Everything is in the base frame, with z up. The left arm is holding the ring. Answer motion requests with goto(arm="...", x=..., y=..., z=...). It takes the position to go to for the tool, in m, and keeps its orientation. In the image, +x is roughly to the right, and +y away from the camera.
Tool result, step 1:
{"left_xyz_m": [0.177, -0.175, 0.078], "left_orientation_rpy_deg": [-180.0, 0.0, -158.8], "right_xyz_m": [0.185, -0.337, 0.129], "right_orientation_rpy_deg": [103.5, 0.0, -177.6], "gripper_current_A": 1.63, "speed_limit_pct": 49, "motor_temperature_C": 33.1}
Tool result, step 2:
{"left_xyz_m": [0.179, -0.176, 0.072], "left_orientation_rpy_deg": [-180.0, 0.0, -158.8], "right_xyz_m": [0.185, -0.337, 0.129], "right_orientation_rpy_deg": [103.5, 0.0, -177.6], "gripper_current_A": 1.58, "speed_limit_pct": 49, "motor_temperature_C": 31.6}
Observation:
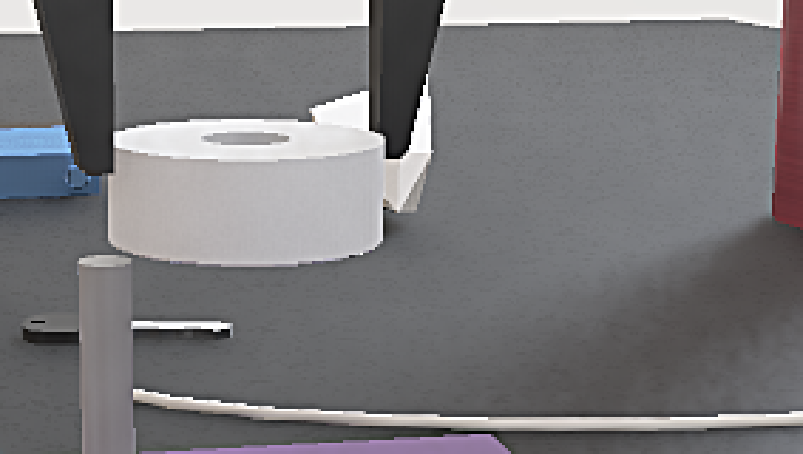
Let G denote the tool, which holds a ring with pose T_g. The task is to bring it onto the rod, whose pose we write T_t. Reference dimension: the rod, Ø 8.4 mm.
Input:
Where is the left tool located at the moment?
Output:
[0.179, -0.176, 0.072]
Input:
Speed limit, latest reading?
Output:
49%
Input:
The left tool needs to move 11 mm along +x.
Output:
goto(arm="left", x=0.190, y=-0.176, z=0.072)
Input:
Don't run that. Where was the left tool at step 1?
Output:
[0.177, -0.175, 0.078]
